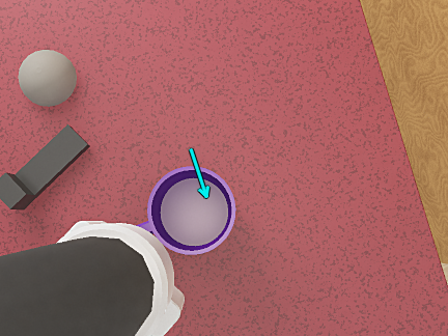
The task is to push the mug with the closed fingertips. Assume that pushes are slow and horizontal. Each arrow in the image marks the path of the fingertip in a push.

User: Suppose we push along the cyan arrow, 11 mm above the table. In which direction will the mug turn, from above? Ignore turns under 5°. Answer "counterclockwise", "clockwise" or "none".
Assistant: clockwise
